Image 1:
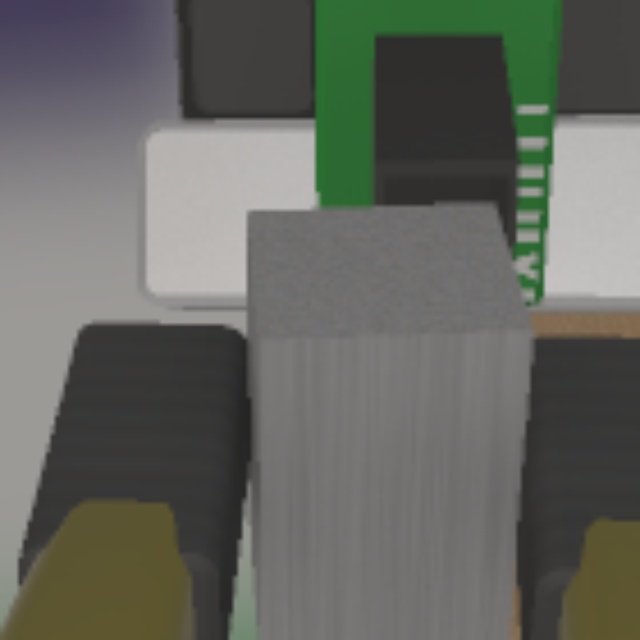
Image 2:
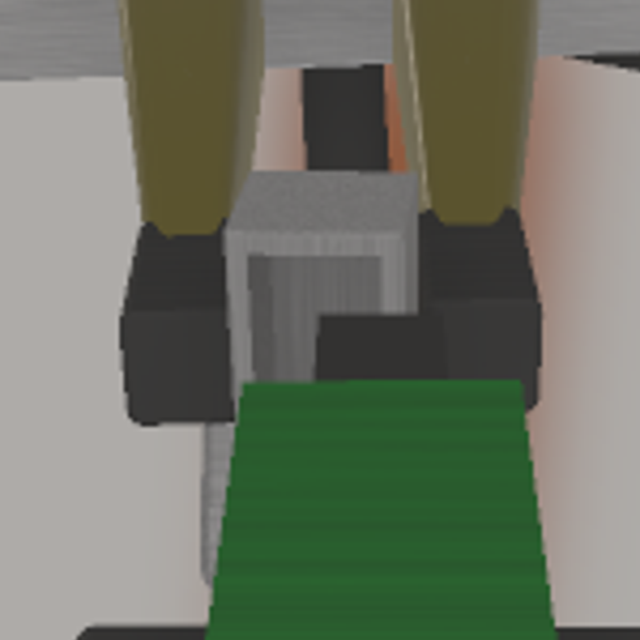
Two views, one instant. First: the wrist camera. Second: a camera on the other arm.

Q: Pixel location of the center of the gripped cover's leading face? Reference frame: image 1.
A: [365, 378]
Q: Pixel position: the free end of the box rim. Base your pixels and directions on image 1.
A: [443, 288]
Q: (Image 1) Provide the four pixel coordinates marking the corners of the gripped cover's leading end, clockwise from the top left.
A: [245, 208], [493, 199], [472, 529], [250, 537]
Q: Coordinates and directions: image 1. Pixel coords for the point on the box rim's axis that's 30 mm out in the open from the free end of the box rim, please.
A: [465, 620]
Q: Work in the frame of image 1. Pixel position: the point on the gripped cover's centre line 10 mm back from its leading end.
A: [384, 488]
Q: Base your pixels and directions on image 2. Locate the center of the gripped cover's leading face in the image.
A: [317, 374]
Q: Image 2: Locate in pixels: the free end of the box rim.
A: [380, 429]
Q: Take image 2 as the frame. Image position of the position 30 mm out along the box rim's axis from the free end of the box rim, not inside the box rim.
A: [380, 260]
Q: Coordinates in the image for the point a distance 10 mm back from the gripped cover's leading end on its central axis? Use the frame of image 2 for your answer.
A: [332, 318]
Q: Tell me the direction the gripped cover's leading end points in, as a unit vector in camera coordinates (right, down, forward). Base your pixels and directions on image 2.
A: [-0.17, 0.56, -0.81]
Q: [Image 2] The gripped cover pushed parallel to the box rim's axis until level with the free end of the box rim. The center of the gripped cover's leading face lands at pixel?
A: [312, 445]
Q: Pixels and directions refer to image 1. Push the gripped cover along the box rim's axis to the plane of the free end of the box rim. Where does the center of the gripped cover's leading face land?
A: [364, 271]
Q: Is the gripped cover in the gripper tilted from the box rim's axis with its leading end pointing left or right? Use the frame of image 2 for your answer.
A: Left
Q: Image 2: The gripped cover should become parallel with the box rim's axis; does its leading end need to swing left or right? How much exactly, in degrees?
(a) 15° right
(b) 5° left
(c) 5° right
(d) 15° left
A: c
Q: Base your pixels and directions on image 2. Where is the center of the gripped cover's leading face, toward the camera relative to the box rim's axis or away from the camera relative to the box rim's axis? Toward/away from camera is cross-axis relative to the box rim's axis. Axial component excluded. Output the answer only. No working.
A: Away
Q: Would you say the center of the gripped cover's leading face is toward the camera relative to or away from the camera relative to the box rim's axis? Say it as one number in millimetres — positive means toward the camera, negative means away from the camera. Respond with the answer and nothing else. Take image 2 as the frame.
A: -1
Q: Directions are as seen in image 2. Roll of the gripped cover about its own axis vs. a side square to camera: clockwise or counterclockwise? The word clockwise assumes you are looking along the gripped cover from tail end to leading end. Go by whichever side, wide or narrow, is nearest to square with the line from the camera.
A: Clockwise
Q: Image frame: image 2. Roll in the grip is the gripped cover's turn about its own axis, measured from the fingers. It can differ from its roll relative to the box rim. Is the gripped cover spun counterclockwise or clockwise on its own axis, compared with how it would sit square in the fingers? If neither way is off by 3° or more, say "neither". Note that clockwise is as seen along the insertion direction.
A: neither
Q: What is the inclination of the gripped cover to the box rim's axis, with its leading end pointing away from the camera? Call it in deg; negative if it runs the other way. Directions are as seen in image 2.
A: 0
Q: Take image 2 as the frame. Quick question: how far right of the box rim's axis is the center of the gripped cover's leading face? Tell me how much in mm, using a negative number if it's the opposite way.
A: -5
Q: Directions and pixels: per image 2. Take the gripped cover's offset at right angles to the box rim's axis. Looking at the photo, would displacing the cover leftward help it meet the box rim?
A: No
